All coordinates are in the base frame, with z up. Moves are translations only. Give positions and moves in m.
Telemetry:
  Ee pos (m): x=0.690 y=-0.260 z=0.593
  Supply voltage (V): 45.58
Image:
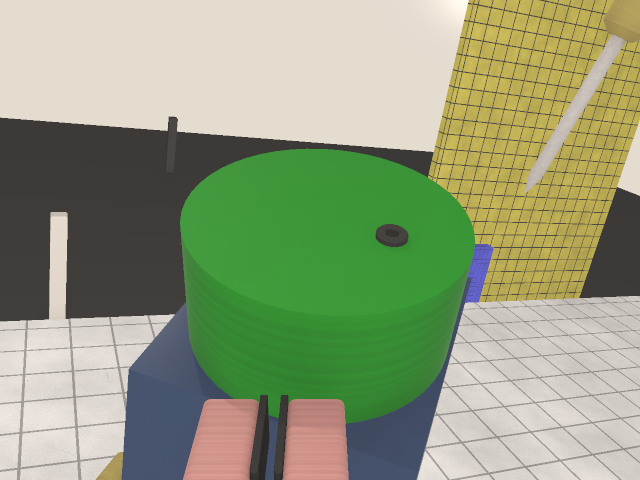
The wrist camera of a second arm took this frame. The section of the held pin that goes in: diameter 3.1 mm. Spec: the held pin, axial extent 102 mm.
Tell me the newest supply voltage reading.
45.58 V
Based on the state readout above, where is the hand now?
x=0.690 y=-0.260 z=0.593
